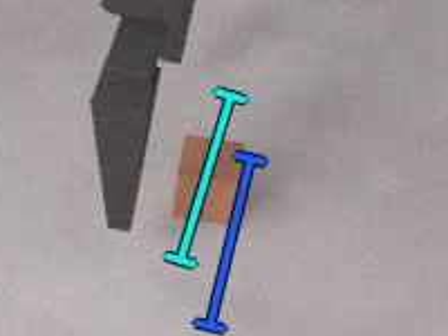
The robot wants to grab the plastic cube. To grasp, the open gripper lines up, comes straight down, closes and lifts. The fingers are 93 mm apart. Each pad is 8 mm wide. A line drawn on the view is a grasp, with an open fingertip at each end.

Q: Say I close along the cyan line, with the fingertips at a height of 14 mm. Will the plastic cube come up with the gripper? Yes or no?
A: Yes
